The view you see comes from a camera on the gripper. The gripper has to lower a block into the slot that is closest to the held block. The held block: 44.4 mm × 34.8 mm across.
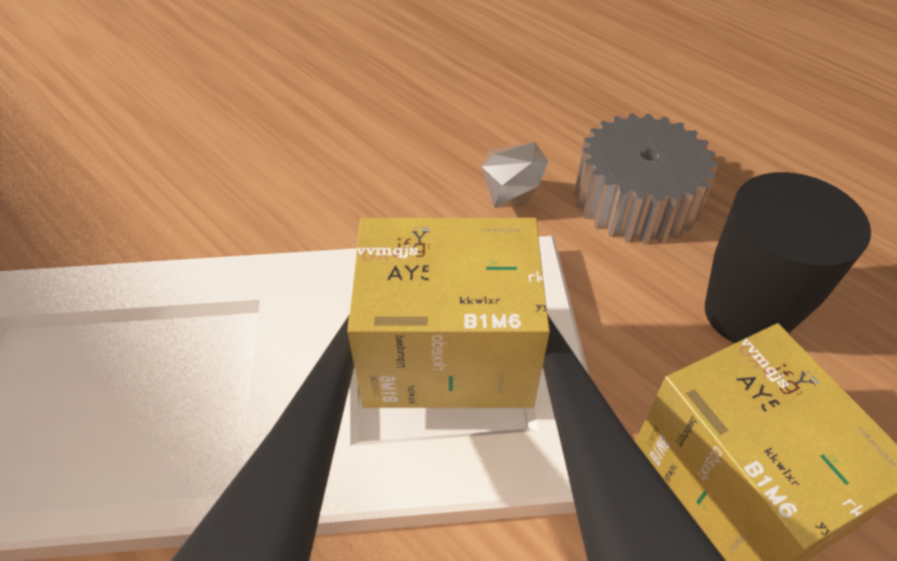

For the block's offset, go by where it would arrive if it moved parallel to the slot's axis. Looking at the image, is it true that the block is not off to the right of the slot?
No

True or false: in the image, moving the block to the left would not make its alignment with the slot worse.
True

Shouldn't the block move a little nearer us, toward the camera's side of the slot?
Yes

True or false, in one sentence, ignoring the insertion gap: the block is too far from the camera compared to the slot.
True, it is too far from the camera.

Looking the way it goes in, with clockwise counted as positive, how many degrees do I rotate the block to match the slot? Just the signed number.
-5
